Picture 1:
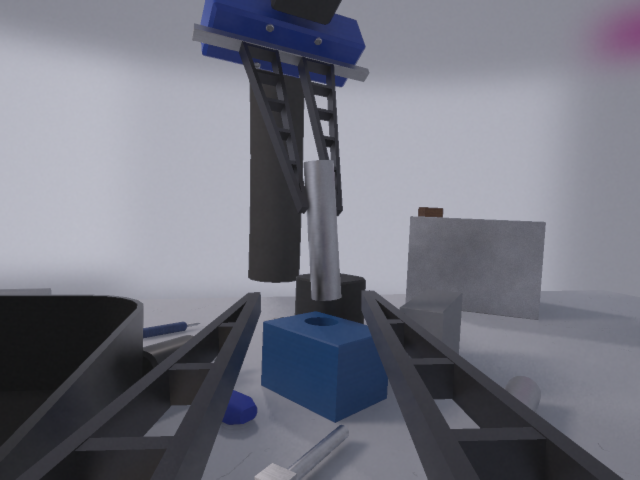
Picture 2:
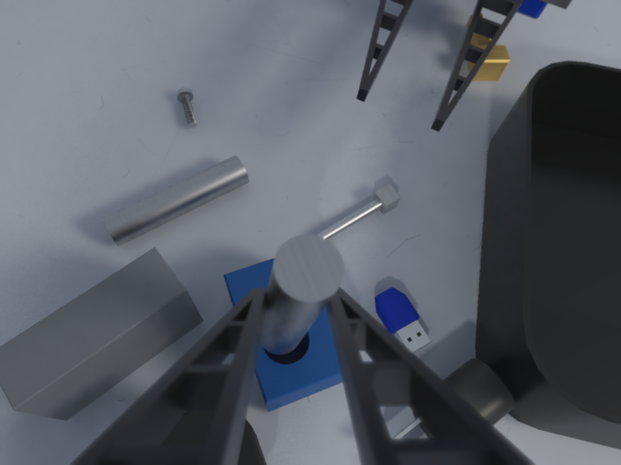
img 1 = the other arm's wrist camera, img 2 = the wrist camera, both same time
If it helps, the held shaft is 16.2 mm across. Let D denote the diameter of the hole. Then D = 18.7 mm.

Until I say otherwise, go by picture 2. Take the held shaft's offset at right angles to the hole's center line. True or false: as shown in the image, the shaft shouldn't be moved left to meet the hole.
True

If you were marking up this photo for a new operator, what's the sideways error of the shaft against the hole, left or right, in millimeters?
Left, 2.5 mm

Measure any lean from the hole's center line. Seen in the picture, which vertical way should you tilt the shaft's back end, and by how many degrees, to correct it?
Up, 2.6°

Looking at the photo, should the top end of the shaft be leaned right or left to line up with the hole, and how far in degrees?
Left, 5.2°
